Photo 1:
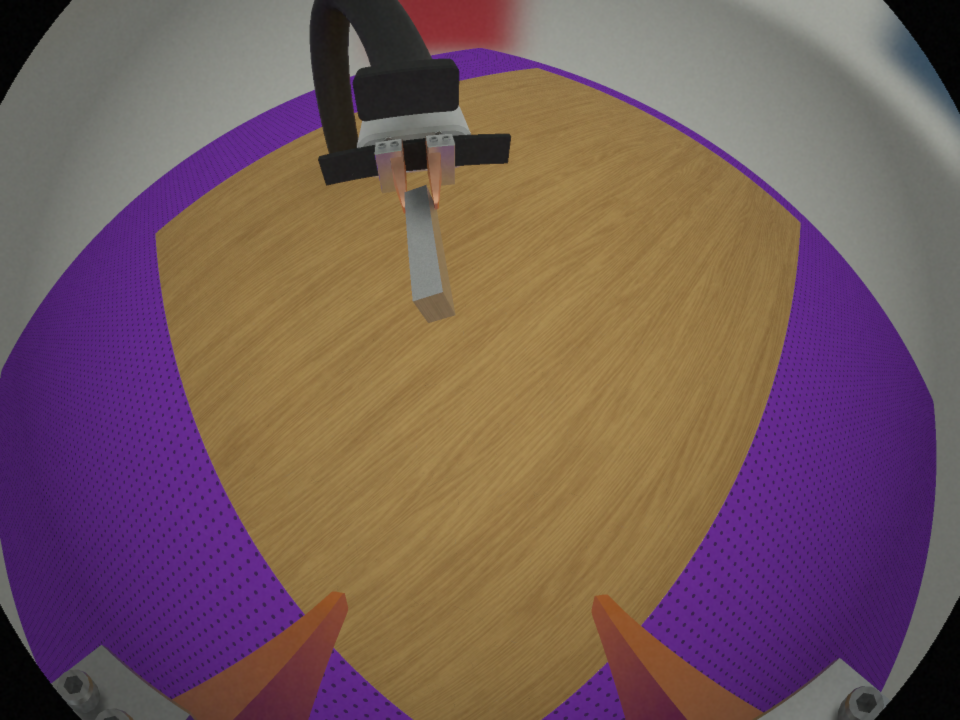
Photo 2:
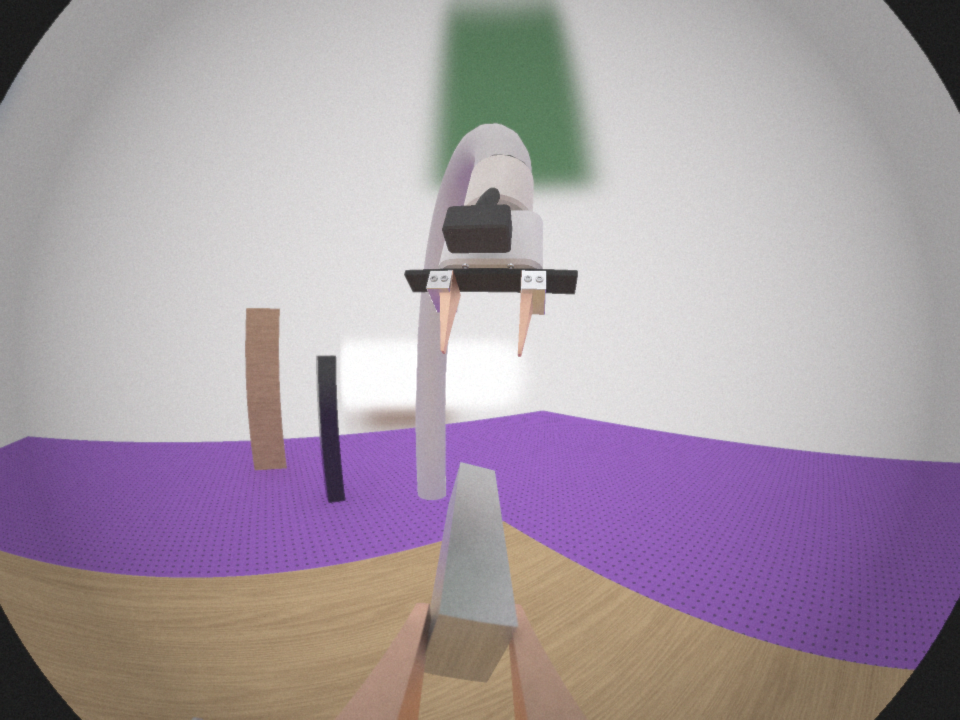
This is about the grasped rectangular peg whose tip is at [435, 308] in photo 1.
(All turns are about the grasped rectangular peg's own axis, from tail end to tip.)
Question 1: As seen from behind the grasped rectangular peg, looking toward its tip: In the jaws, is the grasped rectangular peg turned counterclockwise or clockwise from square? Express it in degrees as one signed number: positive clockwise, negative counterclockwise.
15
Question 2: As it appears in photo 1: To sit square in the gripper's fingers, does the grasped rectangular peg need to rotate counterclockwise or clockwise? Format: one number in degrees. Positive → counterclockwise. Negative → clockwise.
-15
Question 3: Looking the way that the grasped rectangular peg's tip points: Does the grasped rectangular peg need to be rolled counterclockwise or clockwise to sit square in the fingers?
Counterclockwise
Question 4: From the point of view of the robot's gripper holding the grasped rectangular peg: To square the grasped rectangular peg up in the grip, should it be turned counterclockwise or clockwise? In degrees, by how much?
15° counterclockwise
